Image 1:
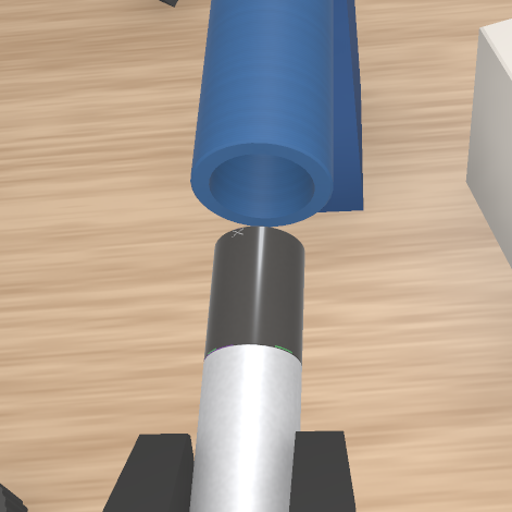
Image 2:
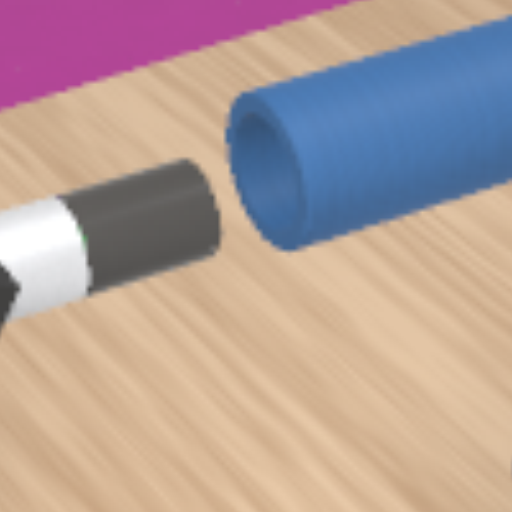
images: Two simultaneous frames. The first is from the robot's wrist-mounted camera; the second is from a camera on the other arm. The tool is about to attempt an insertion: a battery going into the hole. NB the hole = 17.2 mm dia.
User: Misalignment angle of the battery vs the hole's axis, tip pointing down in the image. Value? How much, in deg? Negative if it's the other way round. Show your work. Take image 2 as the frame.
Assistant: Tip at (198, 207)
20 mm back along its center line: (67, 247)
If it were straight, that would be at (67, 247)
The difference has a component of 0.2 px up in the image
At about 7.45 px/mm, that's 0.2 / 7.45 = 0.0 mm
Its rear end leans asin(0.0 / 20) = 0° that way
Answer: 0
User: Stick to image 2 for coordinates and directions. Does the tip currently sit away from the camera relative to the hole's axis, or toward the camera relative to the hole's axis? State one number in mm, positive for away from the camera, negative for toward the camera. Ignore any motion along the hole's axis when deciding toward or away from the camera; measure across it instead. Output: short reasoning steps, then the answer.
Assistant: Image 2: tip at (198, 207), hole at (265, 172)
Image 1: tip at (260, 249), hole at (262, 187)
Let g be the gap along the axis, d the offset away from image 2's camera, and s the offset downward in image 2
s ≈ 1.9 mm
In image 2 it looks 10.2 mm out along the axis: 0.91 g + 0.42 d = 10.2
In image 1 it looks 0.3 mm across the axis (right is positive): -0.69 d + 0.73 s = 0.3
Solving: g = 10.5 mm, d = 1.6 mm
Answer: 1.6
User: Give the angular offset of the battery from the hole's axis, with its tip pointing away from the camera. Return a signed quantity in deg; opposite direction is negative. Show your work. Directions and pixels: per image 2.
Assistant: If it were straight, the battery would be seen about 67° from end-on
It's seen about 67° from end-on
Its rear end leans 67 - 67 = 0°
Answer: 0
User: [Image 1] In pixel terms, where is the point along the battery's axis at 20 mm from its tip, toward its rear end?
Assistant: (253, 364)
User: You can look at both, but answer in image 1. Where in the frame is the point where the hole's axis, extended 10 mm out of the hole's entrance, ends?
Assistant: (259, 238)
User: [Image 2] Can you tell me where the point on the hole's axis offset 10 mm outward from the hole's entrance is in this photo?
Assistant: (202, 192)
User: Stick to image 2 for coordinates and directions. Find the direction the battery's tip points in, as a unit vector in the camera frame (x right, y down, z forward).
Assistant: [0.88, -0.26, 0.40]
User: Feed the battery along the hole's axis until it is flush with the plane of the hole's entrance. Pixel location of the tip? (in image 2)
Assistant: (264, 187)
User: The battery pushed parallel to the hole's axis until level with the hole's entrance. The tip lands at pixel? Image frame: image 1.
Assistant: (263, 197)
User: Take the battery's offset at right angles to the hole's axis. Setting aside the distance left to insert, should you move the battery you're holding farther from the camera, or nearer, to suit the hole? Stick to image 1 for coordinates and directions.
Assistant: Nearer
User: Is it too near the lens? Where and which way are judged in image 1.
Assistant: No
